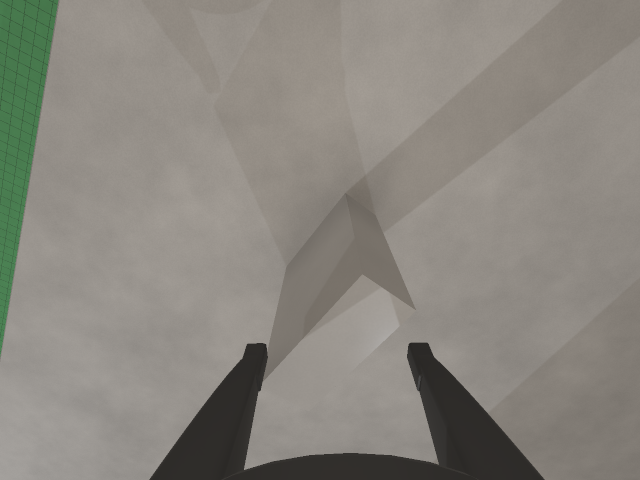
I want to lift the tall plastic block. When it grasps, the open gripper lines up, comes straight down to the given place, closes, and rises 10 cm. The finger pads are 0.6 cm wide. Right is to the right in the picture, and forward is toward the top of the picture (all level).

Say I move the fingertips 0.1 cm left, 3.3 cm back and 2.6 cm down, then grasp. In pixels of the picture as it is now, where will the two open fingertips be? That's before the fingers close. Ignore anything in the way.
(277, 362) and (386, 362)

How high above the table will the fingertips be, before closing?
7.0 cm

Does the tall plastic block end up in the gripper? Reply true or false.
false

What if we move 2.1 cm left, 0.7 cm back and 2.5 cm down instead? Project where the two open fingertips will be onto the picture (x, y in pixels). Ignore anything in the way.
(234, 324) and (349, 323)

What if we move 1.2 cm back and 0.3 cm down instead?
(270, 366) and (402, 365)

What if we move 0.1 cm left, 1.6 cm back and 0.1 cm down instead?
(267, 376) and (399, 376)

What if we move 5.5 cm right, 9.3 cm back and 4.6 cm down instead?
(372, 409) and (459, 409)
